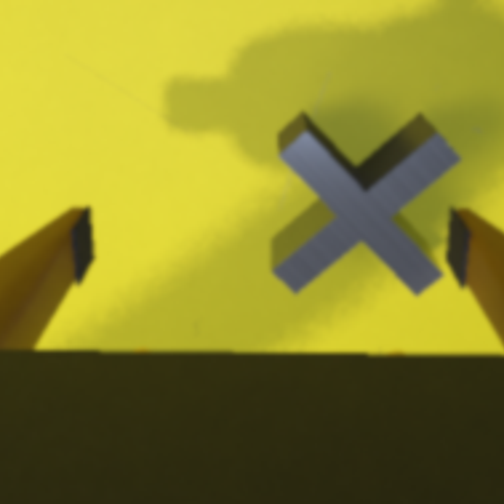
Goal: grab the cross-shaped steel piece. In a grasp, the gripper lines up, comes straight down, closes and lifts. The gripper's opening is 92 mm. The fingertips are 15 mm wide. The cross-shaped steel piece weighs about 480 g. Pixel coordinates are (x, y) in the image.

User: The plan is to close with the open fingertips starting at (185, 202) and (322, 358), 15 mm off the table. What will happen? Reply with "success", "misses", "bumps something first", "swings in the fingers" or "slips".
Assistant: misses
